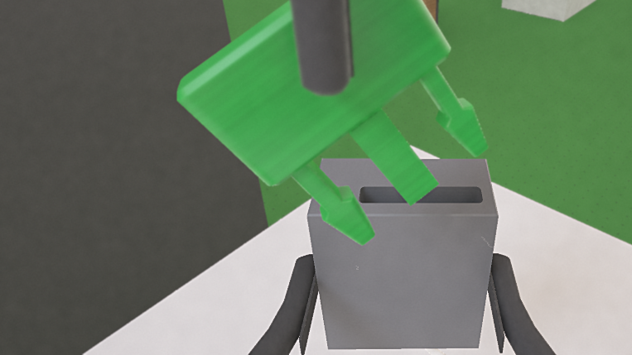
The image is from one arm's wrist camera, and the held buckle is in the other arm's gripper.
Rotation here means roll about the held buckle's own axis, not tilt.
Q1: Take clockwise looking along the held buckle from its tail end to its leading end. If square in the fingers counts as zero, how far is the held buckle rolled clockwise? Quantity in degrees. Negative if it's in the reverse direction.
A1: -21
